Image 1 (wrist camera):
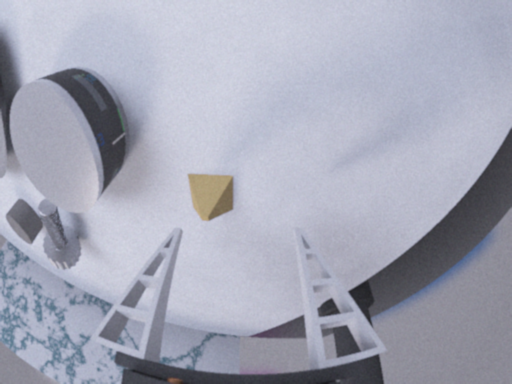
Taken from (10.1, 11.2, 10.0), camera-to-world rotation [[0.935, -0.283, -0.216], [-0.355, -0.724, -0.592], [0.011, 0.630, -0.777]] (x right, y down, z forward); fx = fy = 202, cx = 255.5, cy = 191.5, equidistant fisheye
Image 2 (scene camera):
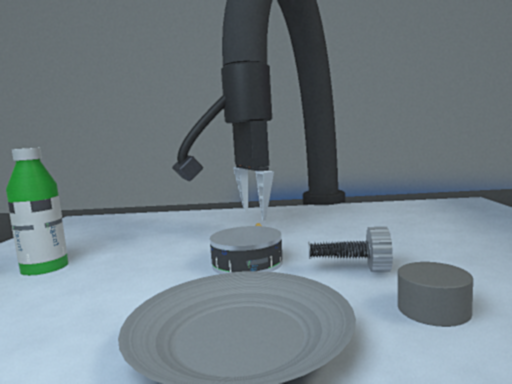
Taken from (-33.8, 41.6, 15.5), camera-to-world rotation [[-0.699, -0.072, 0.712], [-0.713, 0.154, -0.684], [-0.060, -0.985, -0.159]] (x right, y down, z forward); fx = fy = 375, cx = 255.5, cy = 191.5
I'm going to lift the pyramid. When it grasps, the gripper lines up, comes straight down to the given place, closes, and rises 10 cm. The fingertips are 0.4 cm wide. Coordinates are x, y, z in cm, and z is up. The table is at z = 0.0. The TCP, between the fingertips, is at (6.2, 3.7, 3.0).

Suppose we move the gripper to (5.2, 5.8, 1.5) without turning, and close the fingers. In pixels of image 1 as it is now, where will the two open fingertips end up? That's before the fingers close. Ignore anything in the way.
(156, 192) and (262, 190)

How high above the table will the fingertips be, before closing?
1.5 cm

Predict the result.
The fingers miss it, and close on air.
